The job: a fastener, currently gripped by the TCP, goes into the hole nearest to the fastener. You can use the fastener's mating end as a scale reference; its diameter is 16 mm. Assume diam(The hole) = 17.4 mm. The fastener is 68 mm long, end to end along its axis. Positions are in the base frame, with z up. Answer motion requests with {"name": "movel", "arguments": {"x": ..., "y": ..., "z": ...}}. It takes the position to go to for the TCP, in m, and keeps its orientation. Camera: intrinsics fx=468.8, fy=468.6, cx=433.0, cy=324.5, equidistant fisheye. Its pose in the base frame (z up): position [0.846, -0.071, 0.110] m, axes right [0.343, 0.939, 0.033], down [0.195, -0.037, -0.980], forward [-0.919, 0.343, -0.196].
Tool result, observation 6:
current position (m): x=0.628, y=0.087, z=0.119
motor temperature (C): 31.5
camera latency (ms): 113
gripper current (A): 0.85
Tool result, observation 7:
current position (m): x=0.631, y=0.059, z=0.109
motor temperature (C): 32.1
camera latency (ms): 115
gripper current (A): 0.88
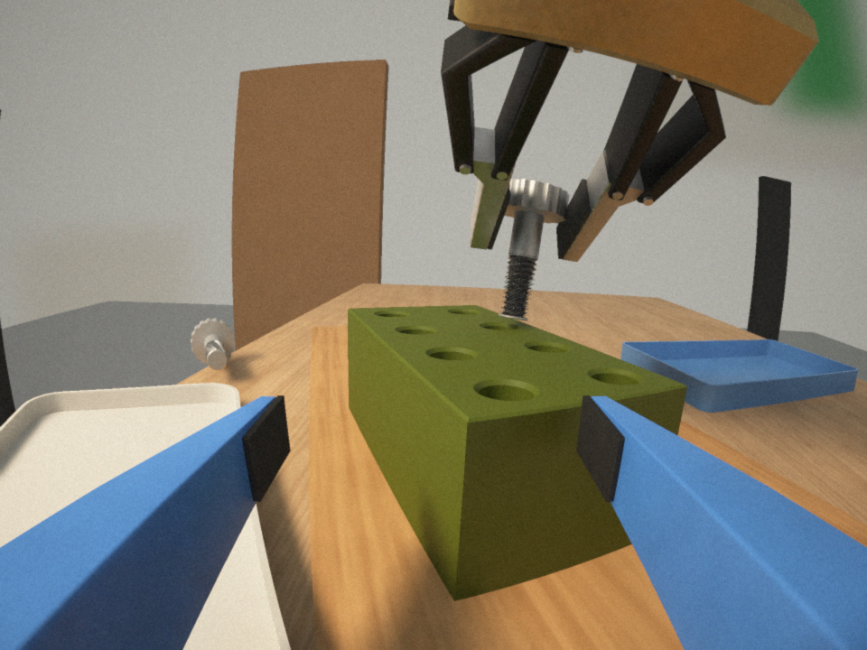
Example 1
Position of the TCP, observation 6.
x=0.628, y=0.087, z=0.119
